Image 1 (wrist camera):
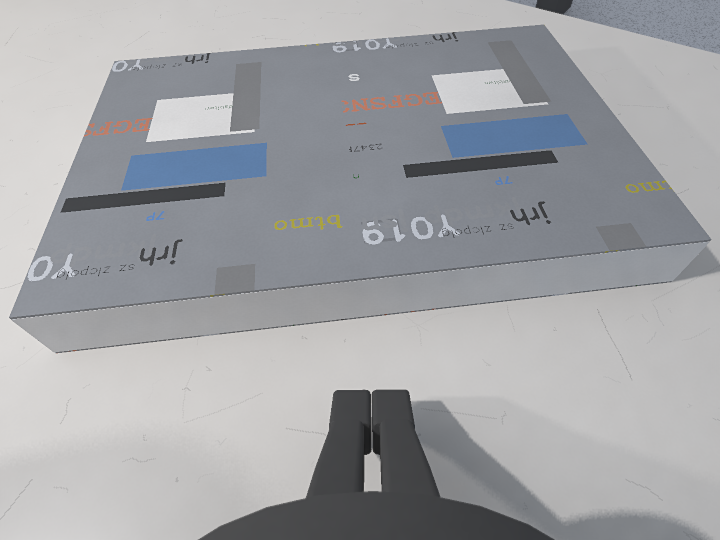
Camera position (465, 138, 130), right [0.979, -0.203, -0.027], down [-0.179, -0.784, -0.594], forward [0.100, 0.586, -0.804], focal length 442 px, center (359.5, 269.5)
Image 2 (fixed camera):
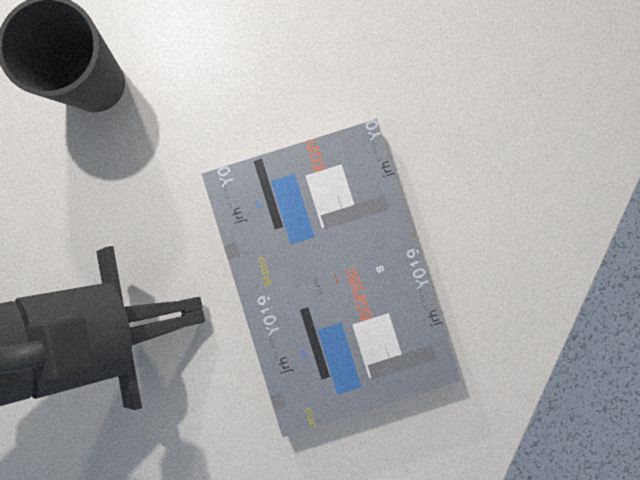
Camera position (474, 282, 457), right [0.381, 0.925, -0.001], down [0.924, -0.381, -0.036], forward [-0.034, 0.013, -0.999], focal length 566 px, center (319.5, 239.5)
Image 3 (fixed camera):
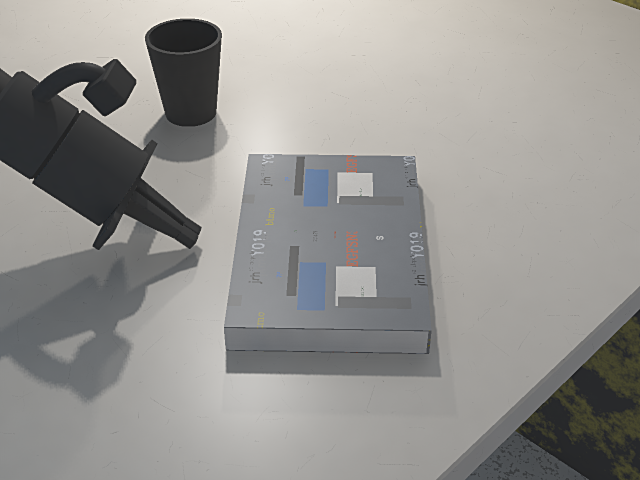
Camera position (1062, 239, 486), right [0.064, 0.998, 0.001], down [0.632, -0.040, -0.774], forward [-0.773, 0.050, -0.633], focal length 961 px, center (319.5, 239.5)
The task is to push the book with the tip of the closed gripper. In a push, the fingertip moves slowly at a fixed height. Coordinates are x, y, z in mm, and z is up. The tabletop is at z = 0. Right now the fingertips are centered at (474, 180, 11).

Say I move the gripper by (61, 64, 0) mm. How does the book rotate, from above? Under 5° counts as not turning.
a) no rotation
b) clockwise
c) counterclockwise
c

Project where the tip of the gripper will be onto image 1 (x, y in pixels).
(493, 206)

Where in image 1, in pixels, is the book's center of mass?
(350, 154)
